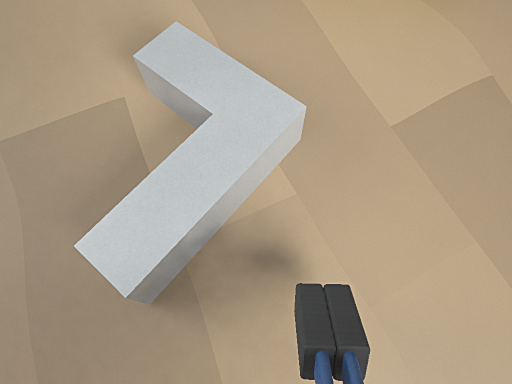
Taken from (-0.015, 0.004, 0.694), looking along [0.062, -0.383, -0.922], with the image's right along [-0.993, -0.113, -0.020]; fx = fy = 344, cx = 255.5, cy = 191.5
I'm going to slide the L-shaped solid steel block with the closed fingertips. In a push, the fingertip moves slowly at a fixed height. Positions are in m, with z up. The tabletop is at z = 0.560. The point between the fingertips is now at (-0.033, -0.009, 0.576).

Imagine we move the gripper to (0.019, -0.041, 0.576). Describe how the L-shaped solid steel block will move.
It slides, and turns clockwise by about 20° (seen from above).

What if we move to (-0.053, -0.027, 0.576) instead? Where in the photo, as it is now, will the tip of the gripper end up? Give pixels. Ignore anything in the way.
(382, 253)
